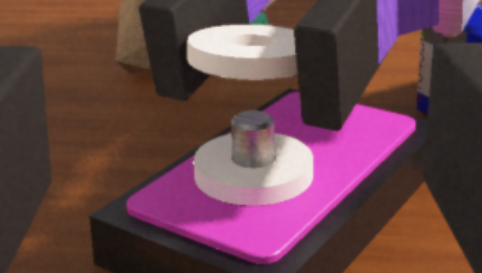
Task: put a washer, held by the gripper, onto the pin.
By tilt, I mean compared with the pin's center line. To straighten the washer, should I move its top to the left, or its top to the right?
Top to the left
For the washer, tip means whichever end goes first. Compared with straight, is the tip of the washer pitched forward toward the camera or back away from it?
The tip is pitched forward toward the camera.
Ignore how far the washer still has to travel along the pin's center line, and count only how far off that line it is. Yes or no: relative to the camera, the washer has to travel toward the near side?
No
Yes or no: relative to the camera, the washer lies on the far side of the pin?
No
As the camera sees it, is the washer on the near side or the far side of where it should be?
the near side
